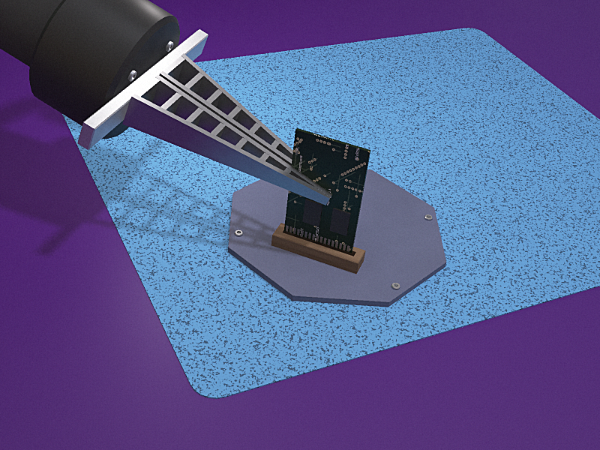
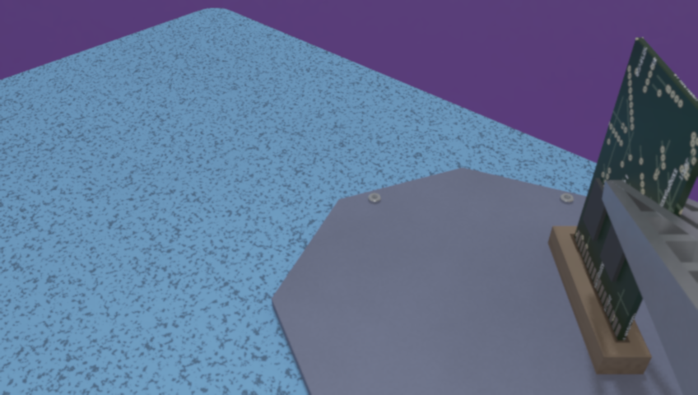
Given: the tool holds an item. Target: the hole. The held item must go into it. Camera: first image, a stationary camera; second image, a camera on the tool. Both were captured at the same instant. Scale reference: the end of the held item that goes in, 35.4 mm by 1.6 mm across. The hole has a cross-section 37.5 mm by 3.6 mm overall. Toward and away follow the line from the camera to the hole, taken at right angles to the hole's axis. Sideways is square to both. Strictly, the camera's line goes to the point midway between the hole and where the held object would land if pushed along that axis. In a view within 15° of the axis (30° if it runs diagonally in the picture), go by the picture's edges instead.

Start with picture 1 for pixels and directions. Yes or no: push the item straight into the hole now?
Yes. It's lined up and straight, so slide it straight in.
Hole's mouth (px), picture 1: (318, 242)
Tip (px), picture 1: (318, 241)
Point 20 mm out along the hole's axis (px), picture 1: (323, 209)
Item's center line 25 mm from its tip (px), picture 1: (324, 200)
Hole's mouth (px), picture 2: (597, 283)
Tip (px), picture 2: (596, 284)
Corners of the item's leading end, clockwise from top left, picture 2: (573, 237), (579, 237), (624, 341), (617, 341)
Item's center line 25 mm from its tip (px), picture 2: (624, 208)
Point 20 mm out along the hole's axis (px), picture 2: (619, 224)
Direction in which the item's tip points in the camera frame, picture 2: [0.00, 0.78, 0.63]
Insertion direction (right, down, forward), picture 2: [0.00, 0.78, 0.63]
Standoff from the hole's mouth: 0.2 mm
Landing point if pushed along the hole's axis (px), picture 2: (596, 284)
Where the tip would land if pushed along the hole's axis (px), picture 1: (317, 241)
